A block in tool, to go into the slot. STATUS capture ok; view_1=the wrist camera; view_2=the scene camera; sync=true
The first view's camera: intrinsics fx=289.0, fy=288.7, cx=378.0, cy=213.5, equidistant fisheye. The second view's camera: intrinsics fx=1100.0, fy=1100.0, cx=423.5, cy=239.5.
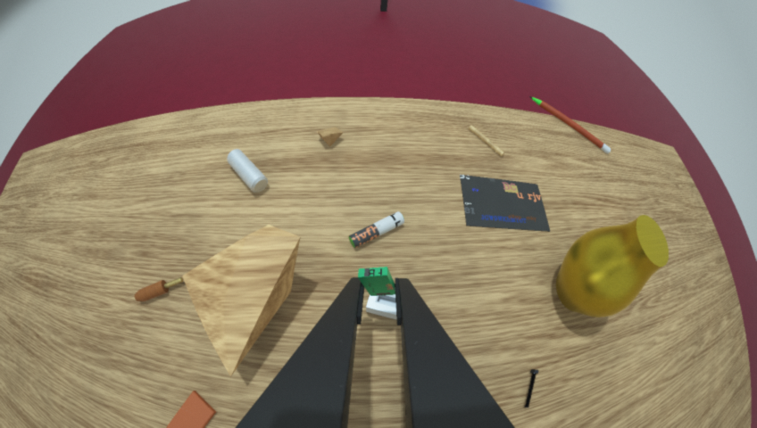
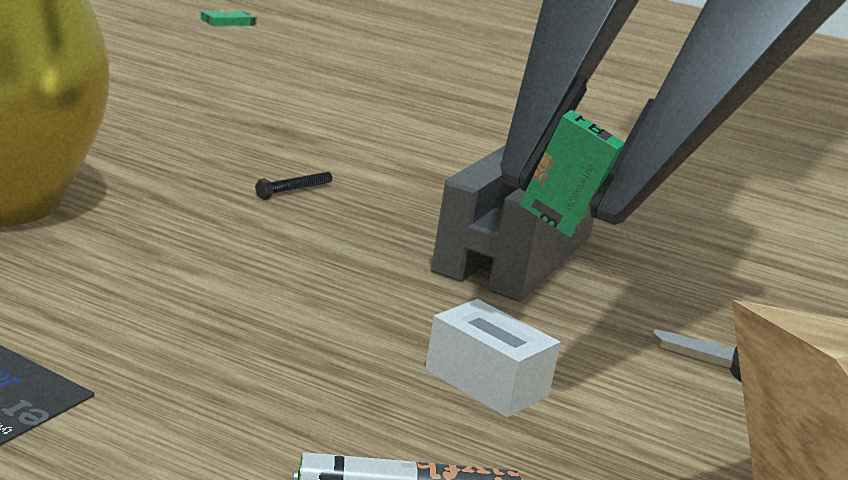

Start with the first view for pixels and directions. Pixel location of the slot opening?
(389, 300)

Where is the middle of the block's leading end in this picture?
(383, 291)

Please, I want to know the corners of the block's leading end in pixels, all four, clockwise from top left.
(371, 288), (396, 287), (396, 294), (370, 296)

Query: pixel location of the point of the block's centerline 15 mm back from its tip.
(377, 280)

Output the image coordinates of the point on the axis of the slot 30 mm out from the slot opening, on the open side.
(394, 287)

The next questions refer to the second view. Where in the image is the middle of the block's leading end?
(548, 217)

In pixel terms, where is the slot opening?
(497, 328)

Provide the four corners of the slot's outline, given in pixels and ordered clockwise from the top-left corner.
(466, 319), (480, 313), (528, 338), (514, 344)

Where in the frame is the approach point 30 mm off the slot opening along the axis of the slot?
(518, 215)

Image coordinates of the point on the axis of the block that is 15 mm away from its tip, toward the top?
(574, 166)

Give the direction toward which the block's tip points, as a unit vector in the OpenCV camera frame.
[-0.33, 0.75, 0.57]

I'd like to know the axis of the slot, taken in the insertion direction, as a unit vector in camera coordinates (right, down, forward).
[-0.14, 0.91, 0.39]

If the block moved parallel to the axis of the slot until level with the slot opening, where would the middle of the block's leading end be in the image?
(524, 333)

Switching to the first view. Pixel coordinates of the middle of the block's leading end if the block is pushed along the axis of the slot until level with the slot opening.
(379, 304)

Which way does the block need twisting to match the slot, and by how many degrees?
Clockwise, 14°

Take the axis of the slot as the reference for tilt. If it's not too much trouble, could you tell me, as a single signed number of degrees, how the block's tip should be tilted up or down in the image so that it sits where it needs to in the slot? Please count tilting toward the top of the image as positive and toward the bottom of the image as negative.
+7°

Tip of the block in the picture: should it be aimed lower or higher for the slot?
higher

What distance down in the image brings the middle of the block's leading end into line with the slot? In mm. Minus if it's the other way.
-2.8

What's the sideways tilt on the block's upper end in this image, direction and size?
Left, 16°

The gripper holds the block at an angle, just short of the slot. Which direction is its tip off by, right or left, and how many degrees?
Right, 16 degrees
